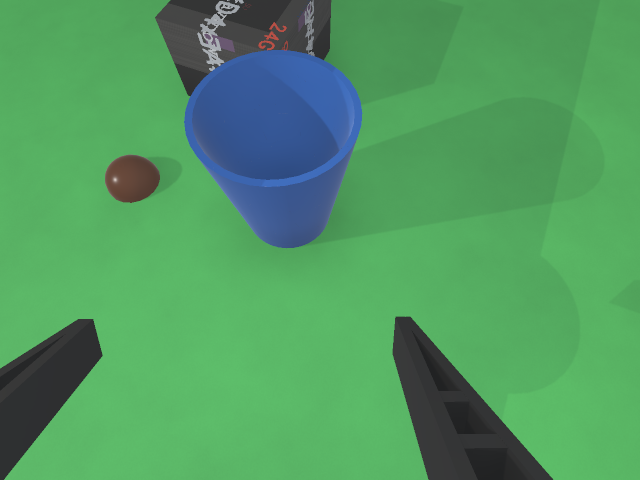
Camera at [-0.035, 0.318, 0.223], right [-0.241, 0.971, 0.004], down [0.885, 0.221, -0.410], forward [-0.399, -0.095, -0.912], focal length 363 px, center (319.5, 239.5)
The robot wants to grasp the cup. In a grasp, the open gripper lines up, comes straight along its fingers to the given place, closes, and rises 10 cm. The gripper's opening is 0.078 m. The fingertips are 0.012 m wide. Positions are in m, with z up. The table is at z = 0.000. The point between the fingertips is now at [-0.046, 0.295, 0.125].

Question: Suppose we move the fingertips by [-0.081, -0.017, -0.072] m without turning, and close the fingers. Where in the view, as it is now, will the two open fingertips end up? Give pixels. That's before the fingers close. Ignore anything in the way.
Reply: [215, 202] and [360, 201]

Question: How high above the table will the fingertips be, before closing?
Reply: 0.053 m

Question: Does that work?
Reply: No.
